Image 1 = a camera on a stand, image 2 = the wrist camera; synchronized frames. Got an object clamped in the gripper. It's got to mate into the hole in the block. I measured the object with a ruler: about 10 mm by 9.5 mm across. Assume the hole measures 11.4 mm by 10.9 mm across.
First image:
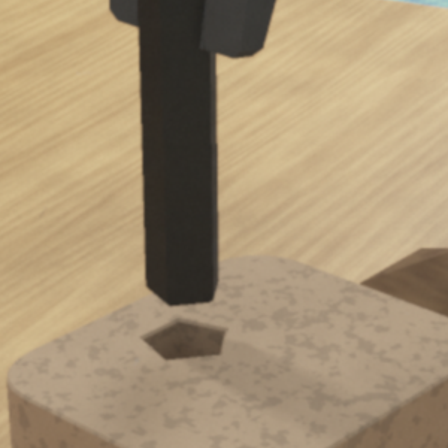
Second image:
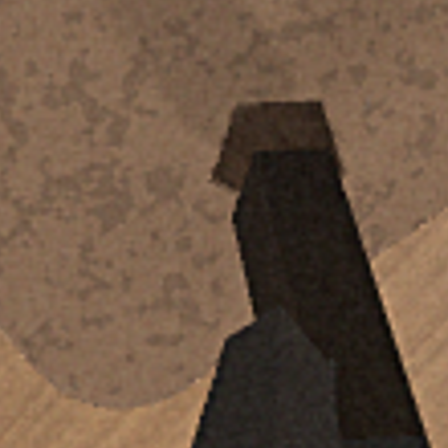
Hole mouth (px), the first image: [186, 339]
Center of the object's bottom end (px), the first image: [184, 292]
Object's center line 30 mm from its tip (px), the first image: [180, 80]
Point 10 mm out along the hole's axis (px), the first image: [185, 272]
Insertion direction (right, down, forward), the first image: [0.03, 0.92, 0.40]
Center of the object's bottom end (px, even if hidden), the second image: [291, 192]
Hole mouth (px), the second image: [279, 155]
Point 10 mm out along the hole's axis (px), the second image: [294, 209]
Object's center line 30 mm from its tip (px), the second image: [345, 382]
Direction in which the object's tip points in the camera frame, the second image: [-0.16, -0.40, 0.90]
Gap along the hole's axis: 0.7 cm
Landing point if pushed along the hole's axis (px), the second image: [280, 155]
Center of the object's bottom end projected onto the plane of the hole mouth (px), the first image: [185, 339]

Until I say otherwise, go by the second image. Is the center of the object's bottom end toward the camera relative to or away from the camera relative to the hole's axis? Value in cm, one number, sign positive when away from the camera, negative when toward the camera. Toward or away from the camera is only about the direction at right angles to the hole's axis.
0.0
